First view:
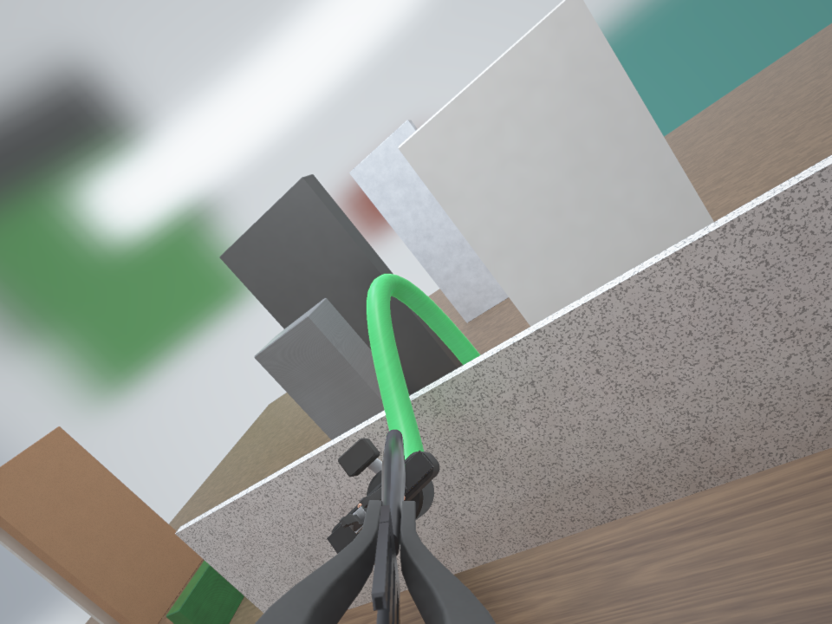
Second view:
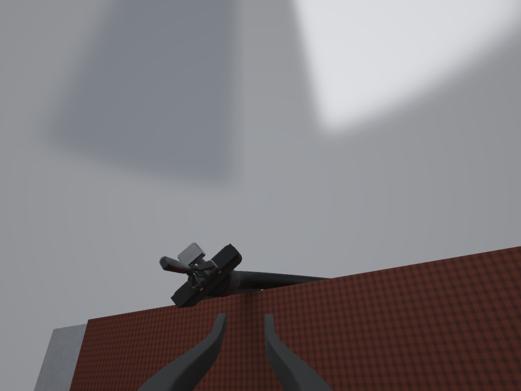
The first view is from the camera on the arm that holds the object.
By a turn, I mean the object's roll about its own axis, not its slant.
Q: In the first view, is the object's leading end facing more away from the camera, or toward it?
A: away

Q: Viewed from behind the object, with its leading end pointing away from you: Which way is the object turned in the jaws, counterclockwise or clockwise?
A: counterclockwise

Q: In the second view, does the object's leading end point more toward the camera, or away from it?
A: toward
